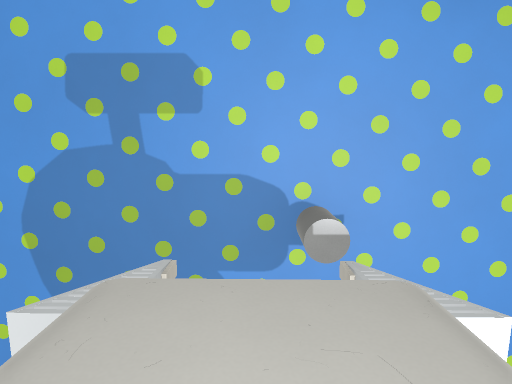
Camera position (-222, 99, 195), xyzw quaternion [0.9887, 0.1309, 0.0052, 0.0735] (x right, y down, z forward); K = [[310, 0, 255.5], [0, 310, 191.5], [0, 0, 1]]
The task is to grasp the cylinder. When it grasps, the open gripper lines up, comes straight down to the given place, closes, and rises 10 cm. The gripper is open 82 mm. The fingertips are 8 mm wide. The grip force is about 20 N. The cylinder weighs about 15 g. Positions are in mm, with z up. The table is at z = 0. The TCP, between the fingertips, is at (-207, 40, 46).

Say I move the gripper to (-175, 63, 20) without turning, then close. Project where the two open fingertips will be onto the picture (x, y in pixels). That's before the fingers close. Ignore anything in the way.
(250, 228) and (392, 229)

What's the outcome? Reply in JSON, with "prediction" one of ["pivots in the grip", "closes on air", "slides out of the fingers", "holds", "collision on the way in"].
{"prediction": "holds"}

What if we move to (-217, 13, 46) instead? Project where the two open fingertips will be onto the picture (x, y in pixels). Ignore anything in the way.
(146, 311) and (304, 312)

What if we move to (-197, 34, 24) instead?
(200, 268) and (342, 269)

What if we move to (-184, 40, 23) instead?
(225, 262) and (367, 263)

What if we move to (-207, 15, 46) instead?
(165, 313) and (324, 314)

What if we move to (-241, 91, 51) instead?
(125, 151) and (303, 152)

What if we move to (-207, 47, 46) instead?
(180, 255) and (343, 256)
